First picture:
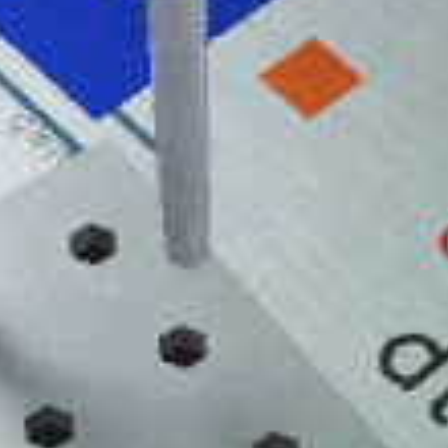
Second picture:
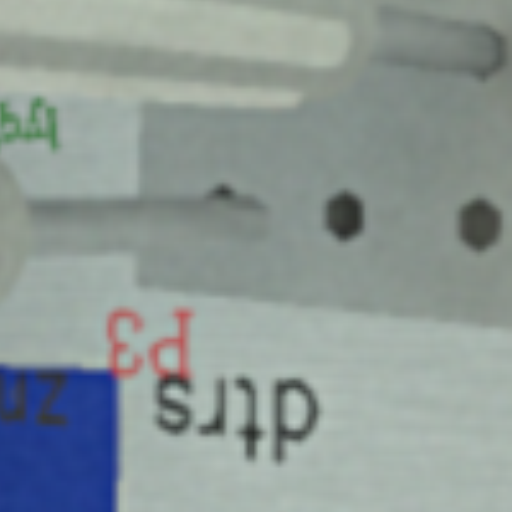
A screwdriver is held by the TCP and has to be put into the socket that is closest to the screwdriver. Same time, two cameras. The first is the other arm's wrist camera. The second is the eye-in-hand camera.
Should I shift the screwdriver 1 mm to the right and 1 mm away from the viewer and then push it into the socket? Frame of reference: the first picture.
No. That move goes the wrong way. Move the screwdriver 1 mm to the left and 1 mm away from the viewer. Then guide it straight in.
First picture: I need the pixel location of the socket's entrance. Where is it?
(182, 347)
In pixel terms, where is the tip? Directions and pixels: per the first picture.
(187, 252)
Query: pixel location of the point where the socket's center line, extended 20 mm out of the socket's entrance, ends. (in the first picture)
(177, 253)
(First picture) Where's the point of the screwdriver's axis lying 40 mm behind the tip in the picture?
(176, 22)
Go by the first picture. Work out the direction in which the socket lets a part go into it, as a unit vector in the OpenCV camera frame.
[-0.02, 0.41, 0.91]
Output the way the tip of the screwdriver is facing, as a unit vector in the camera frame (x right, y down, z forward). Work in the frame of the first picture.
[-0.02, 0.41, 0.91]
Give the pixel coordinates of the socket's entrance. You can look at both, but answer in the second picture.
(344, 216)
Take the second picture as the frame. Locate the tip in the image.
(253, 221)
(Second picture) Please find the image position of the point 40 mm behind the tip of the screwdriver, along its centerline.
(53, 227)
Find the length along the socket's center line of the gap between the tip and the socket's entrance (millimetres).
22 mm
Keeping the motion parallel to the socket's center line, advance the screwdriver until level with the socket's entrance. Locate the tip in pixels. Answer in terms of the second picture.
(334, 218)
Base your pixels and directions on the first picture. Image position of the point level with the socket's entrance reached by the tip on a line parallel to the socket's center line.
(192, 353)
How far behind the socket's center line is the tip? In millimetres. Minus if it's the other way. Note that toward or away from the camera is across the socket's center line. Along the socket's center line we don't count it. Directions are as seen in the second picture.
2
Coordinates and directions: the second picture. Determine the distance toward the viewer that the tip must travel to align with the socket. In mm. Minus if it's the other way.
2
